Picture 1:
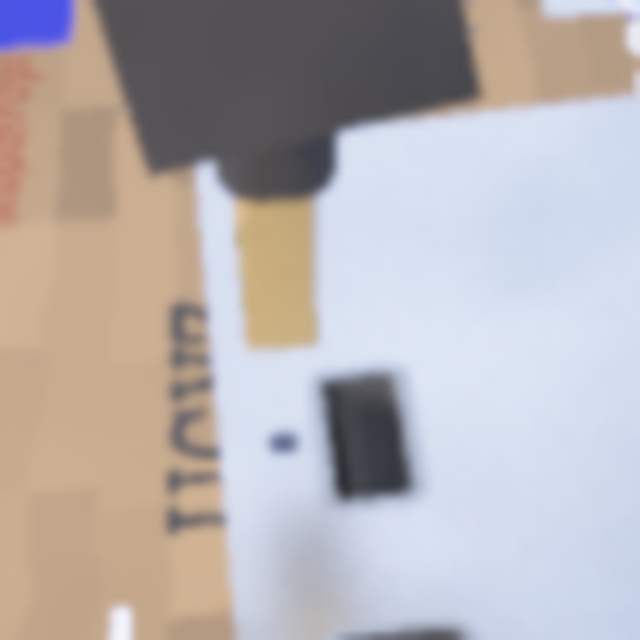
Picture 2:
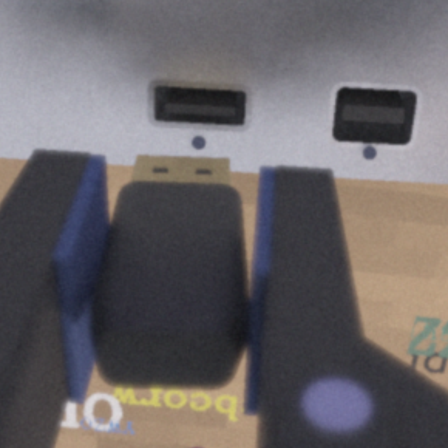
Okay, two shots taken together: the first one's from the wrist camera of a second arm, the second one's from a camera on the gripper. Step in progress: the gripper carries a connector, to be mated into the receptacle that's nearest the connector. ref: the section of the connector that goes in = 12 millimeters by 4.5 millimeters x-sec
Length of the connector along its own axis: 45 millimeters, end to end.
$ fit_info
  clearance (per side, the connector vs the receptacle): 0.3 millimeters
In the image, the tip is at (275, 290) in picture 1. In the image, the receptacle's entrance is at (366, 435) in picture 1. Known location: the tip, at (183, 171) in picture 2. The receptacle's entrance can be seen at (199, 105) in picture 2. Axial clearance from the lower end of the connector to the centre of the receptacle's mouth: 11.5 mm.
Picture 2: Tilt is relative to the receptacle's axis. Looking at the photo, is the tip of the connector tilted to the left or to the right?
To the left.
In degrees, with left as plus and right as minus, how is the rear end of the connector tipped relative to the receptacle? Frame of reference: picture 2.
-3°
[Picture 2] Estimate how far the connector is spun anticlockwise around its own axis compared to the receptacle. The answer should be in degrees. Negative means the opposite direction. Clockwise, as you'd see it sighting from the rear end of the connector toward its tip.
0
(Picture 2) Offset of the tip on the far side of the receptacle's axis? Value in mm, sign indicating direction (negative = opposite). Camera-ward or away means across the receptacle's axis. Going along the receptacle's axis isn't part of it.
5.0
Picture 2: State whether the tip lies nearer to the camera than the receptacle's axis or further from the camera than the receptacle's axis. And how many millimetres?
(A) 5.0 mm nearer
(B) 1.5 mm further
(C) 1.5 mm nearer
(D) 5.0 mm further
D
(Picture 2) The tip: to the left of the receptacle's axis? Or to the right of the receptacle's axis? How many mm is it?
Left, 0.3 mm
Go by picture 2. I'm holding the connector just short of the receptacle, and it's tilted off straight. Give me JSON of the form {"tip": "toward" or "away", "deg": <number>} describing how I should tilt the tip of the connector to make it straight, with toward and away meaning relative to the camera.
{"tip": "toward", "deg": 4}
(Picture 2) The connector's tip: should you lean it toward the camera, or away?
toward
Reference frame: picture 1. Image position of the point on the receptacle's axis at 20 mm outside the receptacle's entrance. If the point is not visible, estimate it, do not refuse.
(343, 178)
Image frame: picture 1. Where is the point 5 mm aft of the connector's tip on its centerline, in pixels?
(273, 226)
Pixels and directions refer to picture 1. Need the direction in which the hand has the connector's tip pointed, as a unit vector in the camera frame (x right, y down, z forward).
[0.00, 0.73, 0.68]
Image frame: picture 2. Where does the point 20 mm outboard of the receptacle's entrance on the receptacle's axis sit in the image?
(187, 164)
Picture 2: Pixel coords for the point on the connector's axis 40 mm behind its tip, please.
(169, 331)
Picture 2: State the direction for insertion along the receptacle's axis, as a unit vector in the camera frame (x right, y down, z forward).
[0.01, -0.49, 0.87]
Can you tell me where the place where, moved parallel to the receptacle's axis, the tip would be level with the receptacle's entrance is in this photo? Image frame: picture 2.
(190, 138)
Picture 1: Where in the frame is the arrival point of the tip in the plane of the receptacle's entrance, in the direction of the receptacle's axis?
(291, 432)
